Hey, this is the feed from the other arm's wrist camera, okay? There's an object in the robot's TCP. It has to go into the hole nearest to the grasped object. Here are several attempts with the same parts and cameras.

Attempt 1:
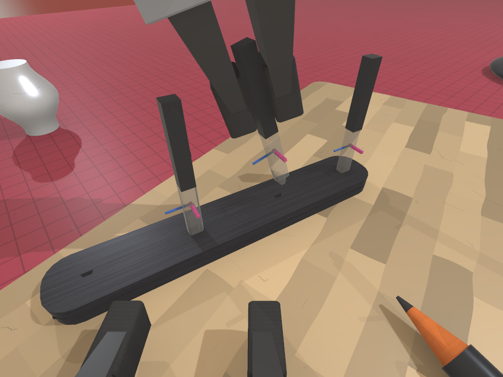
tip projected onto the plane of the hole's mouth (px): (281, 199)

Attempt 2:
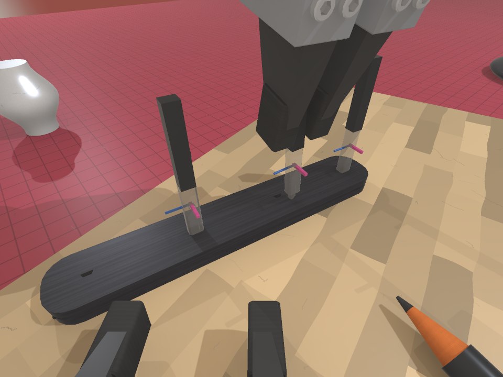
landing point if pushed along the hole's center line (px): (291, 199)
